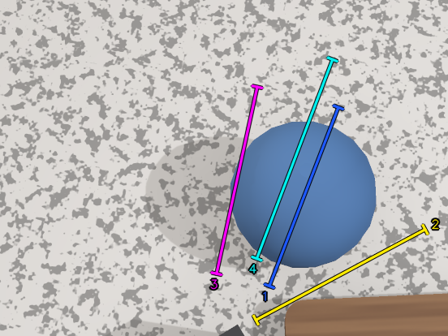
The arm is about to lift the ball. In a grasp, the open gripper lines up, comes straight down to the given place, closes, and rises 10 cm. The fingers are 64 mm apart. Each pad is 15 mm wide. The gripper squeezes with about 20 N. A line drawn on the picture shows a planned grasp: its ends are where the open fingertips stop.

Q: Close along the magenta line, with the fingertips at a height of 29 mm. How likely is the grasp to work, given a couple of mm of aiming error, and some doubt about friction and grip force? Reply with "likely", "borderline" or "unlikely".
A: unlikely
